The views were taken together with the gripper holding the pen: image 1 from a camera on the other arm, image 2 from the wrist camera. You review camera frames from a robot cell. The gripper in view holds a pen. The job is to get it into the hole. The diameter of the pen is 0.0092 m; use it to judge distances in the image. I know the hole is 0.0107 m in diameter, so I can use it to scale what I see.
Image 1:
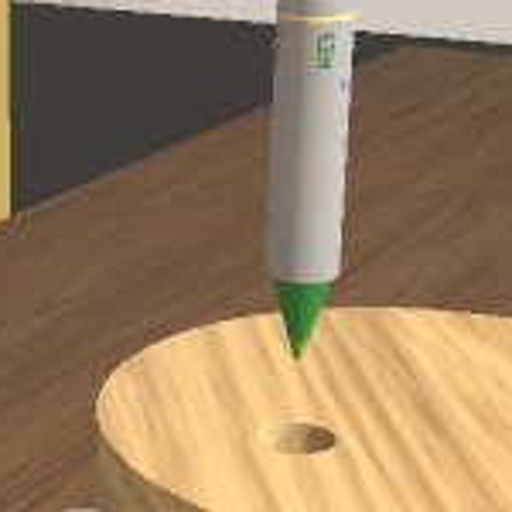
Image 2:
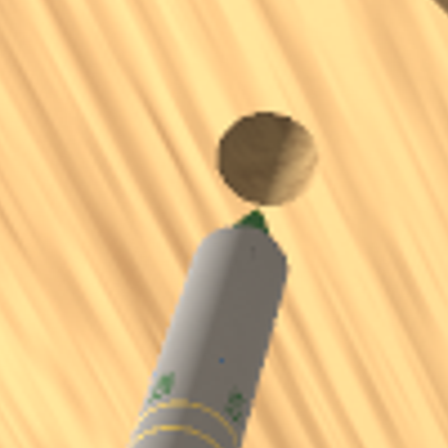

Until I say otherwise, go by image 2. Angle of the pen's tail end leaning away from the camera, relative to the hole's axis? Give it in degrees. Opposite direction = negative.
-0.3

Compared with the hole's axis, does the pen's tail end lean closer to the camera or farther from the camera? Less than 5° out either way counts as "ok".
ok

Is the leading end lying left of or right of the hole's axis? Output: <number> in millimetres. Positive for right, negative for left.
0.6

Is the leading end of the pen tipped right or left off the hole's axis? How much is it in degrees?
0.2° left
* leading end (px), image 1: [297, 358]
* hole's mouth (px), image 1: [295, 437]
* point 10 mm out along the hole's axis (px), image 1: [299, 366]
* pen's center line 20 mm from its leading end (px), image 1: [305, 208]
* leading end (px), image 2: [257, 212]
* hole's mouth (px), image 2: [267, 159]
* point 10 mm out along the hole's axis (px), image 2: [253, 203]
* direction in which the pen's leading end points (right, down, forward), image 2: [0.25, -0.58, 0.77]
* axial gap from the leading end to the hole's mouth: 10.9 mm
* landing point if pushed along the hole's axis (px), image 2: [272, 164]
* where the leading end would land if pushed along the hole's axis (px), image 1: [293, 435]

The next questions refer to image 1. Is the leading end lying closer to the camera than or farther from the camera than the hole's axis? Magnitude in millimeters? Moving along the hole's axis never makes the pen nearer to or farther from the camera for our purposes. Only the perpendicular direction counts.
0.6 mm farther

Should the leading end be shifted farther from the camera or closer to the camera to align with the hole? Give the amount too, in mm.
0.6 mm closer
